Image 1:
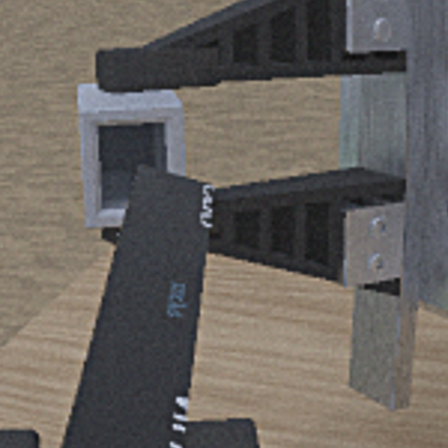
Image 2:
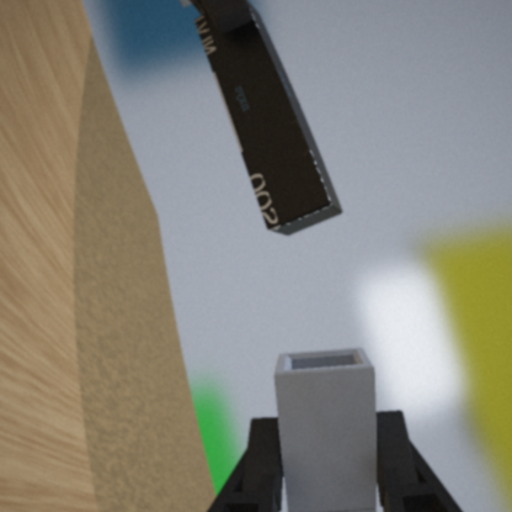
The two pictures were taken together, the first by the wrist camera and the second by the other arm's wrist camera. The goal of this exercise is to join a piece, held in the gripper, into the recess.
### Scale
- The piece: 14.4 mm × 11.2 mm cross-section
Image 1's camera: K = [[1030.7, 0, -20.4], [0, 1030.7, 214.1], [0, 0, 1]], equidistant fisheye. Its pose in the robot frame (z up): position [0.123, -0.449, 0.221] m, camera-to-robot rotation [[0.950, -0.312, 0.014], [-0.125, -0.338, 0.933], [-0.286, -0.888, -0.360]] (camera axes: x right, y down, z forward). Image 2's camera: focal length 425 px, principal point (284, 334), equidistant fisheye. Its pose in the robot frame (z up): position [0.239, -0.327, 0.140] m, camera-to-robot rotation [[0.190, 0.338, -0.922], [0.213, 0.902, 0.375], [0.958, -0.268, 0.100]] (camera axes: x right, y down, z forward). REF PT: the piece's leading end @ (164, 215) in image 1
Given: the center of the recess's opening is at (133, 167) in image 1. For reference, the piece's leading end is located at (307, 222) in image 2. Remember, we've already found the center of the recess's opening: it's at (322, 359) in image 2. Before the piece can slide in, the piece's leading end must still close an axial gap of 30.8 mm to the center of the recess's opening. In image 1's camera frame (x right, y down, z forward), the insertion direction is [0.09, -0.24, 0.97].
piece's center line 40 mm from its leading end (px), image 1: (130, 383)
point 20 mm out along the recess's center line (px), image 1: (140, 192)
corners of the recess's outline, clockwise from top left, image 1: (97, 126), (165, 122), (169, 207), (102, 211)
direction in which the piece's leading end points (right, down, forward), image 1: [0.24, -0.48, 0.84]
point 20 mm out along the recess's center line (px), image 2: (316, 271)
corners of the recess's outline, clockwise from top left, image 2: (290, 355), (352, 350), (358, 363), (288, 368)
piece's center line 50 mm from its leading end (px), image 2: (240, 47)
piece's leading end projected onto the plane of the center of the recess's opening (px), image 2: (318, 362)
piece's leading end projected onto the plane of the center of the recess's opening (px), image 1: (149, 172)
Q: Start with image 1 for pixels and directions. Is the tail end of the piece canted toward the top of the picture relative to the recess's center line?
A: no
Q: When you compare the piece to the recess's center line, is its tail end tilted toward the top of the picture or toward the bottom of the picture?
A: down
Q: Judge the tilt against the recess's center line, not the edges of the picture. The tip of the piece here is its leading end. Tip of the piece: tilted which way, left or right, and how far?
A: 9.1° to the right
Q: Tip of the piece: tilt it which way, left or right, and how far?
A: 9.1° to the left
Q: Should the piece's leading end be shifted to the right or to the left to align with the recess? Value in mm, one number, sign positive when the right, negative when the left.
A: -2.8
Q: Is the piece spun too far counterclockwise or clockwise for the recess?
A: Clockwise
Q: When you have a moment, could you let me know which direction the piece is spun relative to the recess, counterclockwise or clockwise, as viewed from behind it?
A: Clockwise
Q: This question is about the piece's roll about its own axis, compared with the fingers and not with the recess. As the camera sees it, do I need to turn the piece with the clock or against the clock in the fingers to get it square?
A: against
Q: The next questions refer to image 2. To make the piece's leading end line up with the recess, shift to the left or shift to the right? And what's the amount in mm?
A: right, 1.0 mm
